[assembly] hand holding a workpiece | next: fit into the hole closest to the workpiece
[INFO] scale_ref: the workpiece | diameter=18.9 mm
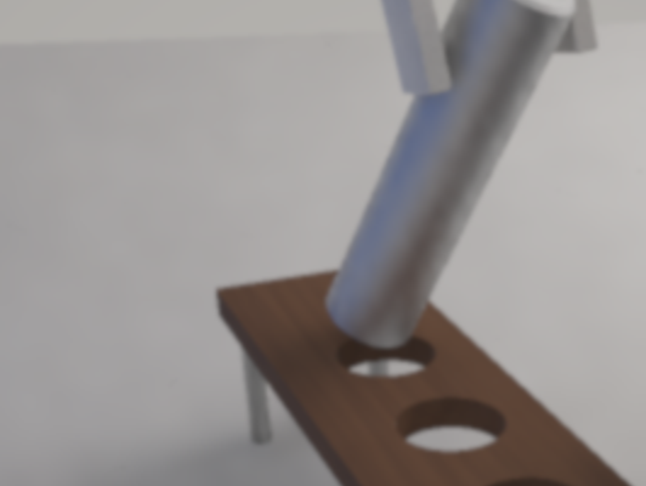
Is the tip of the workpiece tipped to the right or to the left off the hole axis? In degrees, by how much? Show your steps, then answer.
Tip at [368, 318]
50 mm back along its center line: [464, 113]
If it were straight, that would be at [355, 66]
The difference has a component of 104.7 px to the right
At about 5.46 px/mm, that's 104.7 / 5.46 = 19.2 mm
Its upper end leans asin(19.2 / 50) = 23° that way, so its tip points to the left
Answer: 23 degrees left
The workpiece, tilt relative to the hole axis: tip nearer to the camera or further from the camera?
further
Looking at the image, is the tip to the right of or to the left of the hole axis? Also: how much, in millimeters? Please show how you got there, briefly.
Tip at [368, 318], hole at [385, 353]
Gap along the axis ≈ 4.1 mm
Pushed straight in, it lands at [369, 336]
Its miss has a component of 15.7 px to the left
Scale that way ≈ 4.84 px/mm
Offset = 15.7 / 4.84 = 3.2 mm
Answer: 3.2 mm left
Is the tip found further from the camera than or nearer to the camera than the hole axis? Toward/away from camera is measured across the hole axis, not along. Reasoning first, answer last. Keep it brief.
Tip at [368, 318], hole at [385, 353]
Gap along the axis ≈ 4.1 mm
Pushed straight in, it lands at [369, 336]
Its miss has a component of 17.8 px further from the camera
Scale that way ≈ 2.03 px/mm
Offset = 17.8 / 2.03 = 8.8 mm
Answer: further
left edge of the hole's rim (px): [335, 355]
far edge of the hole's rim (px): [384, 332]
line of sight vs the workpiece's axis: 55 degrees
